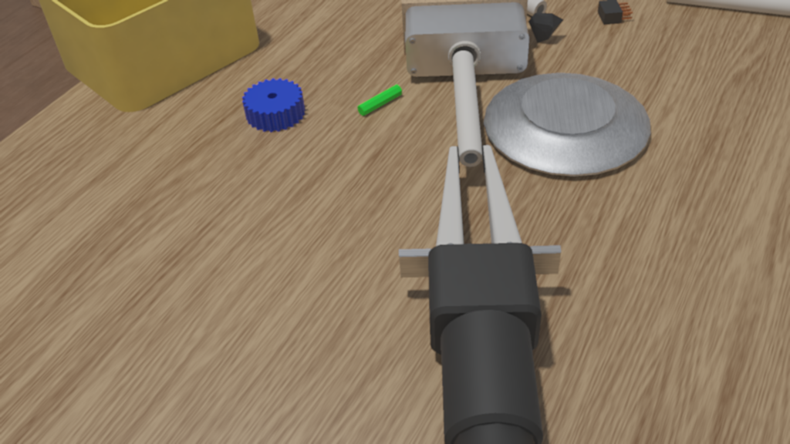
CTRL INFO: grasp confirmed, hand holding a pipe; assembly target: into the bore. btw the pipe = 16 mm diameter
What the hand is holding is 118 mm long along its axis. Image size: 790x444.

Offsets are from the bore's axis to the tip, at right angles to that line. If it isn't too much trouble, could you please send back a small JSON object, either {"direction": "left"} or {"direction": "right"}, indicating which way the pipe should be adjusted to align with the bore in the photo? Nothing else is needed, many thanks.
{"direction": "right"}
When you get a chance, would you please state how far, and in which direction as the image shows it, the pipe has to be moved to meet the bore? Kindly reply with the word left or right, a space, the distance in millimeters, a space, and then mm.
right 1.5 mm
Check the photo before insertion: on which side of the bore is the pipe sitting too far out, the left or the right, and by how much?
The left, 1.5 mm
